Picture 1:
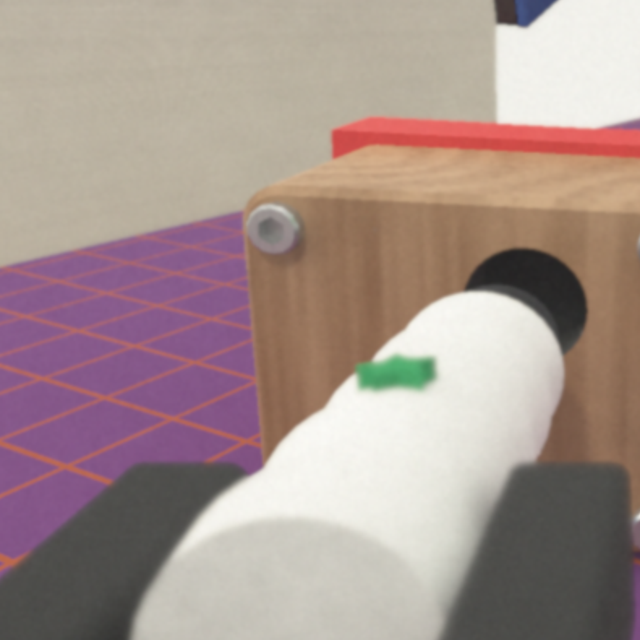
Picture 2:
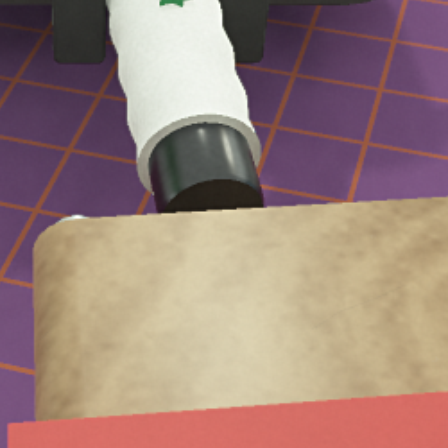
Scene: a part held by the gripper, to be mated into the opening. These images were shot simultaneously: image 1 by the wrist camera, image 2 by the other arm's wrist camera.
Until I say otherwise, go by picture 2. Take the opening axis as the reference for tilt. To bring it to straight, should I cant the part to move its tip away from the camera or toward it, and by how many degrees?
Tip toward the camera, 6.3°

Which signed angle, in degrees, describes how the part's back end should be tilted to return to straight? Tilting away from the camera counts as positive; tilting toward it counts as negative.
+6.3°

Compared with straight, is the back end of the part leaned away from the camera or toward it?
Toward the camera

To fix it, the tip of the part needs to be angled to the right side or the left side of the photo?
It needs to be angled to the left side.

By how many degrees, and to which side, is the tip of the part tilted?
3.0° to the right

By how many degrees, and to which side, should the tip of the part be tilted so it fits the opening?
3.0° to the left
